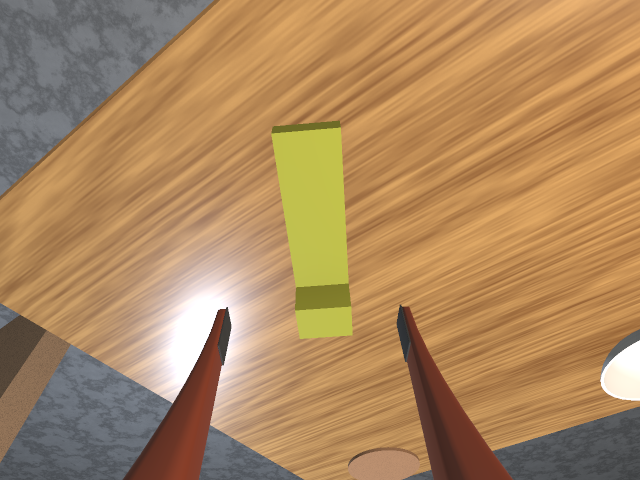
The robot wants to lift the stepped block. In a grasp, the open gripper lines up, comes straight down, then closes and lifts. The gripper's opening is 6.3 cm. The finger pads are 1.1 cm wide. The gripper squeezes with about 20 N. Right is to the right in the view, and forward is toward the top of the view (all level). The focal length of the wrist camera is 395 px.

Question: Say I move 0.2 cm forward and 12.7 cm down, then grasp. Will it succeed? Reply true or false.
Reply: false

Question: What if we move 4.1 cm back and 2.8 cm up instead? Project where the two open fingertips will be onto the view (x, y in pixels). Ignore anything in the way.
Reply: (232, 447) and (398, 444)

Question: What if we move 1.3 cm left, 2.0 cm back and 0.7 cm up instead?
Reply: (201, 366) and (363, 363)
